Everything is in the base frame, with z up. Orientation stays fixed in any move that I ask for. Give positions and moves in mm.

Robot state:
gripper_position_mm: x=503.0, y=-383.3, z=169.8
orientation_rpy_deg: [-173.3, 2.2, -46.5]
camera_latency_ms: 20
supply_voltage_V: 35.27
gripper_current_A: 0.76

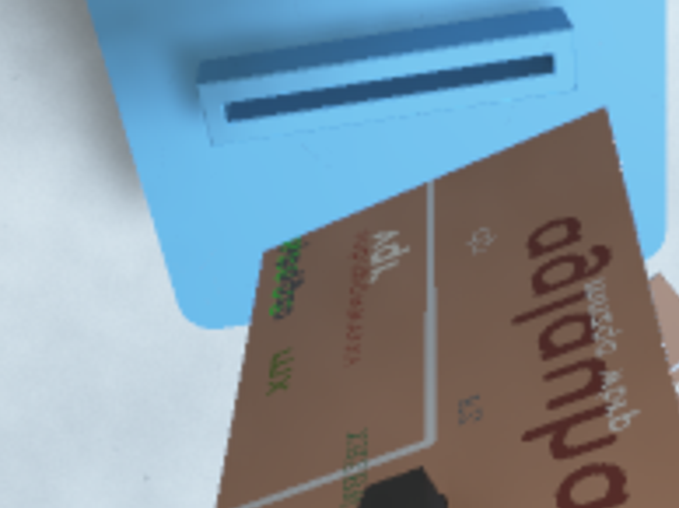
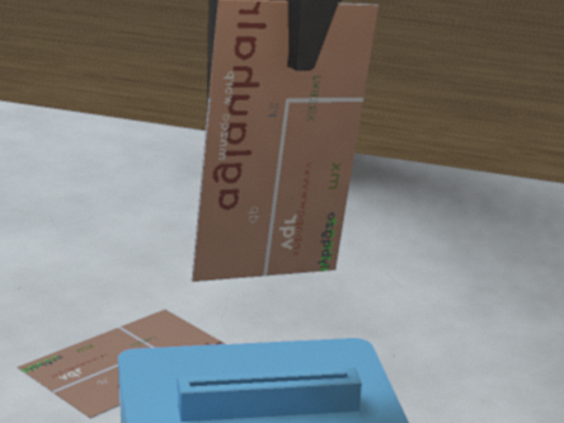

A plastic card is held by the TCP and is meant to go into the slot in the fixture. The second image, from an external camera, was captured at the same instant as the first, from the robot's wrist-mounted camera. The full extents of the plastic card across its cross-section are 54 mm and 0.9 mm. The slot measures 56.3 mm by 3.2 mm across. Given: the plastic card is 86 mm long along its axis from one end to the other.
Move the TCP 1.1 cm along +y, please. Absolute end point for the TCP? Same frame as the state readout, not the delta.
x=503.0, y=-372.3, z=169.8
